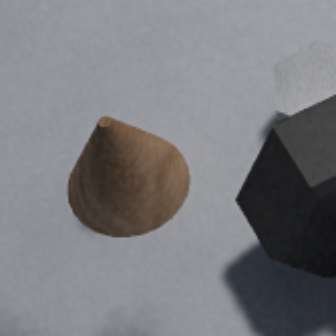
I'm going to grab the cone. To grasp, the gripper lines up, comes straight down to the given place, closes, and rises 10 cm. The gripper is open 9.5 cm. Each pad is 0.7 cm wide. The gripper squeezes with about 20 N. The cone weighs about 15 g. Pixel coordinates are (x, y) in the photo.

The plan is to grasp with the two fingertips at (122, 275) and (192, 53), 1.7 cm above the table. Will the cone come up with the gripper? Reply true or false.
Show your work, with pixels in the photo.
Way in: clear.
The fingers overlap it by 0.8 cm from their tips.
They meet a corner or a slope.
That's too steep for friction to hold.
Answer: false
